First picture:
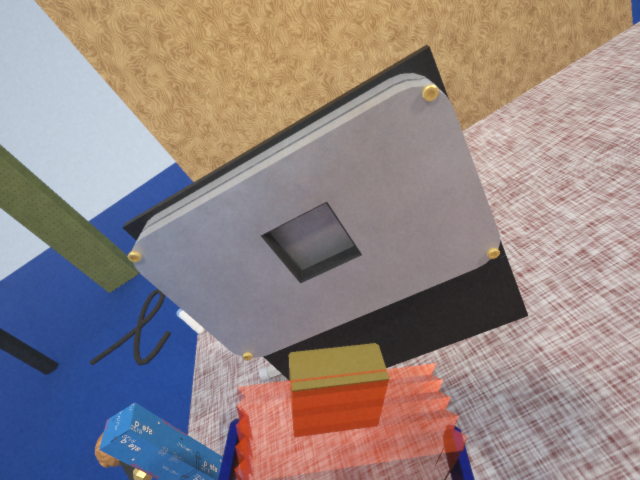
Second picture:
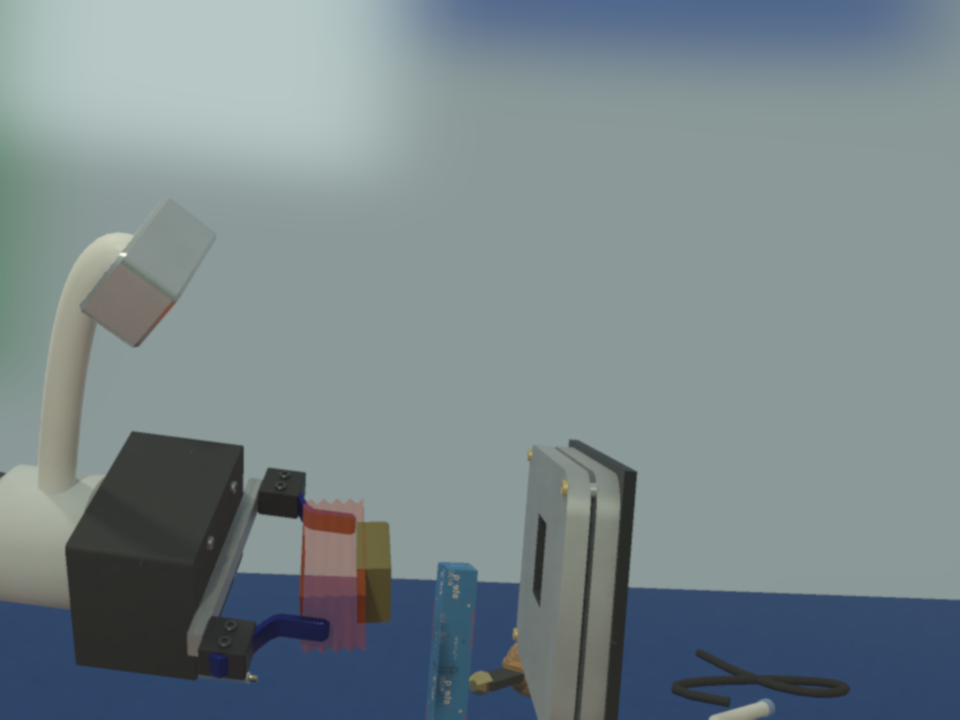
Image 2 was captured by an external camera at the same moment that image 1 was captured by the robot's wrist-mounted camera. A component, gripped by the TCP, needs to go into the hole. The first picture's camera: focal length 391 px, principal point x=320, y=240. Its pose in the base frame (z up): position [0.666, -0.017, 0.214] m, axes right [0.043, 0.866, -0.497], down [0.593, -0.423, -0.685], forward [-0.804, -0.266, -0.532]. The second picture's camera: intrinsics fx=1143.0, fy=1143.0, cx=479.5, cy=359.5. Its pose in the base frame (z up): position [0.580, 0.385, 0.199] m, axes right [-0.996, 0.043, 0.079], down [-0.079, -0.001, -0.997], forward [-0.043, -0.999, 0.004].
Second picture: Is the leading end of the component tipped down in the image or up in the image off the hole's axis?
Up
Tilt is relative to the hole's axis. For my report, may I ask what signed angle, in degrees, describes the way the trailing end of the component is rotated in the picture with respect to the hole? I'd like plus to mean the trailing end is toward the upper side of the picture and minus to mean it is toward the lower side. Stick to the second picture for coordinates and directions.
-5.5°
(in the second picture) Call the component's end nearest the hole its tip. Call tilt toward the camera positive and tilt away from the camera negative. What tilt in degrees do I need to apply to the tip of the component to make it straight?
+3.1°
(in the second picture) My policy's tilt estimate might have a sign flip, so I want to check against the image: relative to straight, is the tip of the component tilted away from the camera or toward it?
The tip is tilted away from the camera.
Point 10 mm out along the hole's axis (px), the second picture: x=514, y=557
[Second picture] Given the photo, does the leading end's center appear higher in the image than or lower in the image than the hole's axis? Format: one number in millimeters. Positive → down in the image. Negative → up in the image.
8.9
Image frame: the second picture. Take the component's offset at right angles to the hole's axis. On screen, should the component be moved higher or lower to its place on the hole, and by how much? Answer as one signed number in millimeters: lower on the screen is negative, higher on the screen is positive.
+8.9 mm
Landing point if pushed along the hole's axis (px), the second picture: x=537, y=581
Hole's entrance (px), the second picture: x=539, y=559
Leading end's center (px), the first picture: x=331, y=372
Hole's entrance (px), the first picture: x=312, y=245
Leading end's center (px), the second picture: x=389, y=571
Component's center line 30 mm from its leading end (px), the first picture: x=350, y=470
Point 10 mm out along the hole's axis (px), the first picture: x=313, y=260
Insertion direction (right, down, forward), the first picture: [-0.04, -0.59, 0.80]
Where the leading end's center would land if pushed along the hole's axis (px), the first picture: x=322, y=259
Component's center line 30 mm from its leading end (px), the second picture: x=312, y=573
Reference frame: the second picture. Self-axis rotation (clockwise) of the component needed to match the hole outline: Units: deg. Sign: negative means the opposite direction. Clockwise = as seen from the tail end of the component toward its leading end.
-31.0
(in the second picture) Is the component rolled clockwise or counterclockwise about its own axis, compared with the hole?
Clockwise
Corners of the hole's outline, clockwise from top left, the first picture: x=263, y=236, x=326, y=204, x=359, y=254, x=301, y=281
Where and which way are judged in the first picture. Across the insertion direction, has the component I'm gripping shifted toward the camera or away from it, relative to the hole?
It has shifted away from the camera.
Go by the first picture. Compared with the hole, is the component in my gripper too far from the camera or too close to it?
It's too far from the camera.
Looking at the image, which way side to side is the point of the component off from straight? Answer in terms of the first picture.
Left
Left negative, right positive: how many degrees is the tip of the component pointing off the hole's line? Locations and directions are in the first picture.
-5.8°
